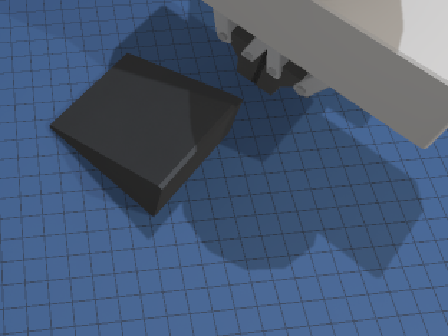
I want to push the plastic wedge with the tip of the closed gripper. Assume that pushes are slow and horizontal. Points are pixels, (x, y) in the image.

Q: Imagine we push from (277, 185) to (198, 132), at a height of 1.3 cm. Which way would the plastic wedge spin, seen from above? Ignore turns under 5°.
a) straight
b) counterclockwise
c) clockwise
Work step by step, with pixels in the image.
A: In the image, it goes mostly left.
The center of mass is at (156, 131).
The push's line passes above the center of mass.
Pushing left, above the center of mass, turns it counterclockwise.
Answer: b
